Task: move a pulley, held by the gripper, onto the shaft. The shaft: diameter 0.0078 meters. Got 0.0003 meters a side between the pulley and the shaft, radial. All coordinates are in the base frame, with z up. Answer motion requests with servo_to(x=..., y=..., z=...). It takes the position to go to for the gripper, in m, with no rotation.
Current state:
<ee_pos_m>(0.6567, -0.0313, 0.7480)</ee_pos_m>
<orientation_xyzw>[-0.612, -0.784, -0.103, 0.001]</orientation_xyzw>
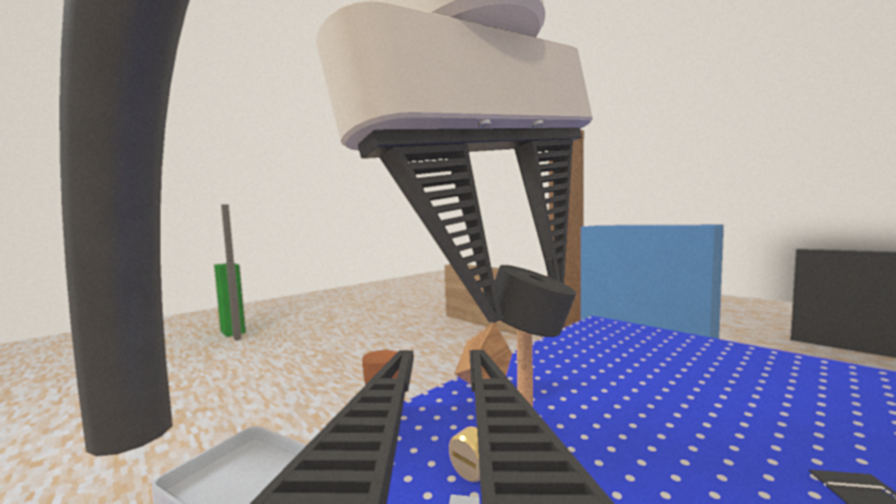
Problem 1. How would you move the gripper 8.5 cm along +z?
servo_to(x=0.6567, y=-0.0313, z=0.8330)
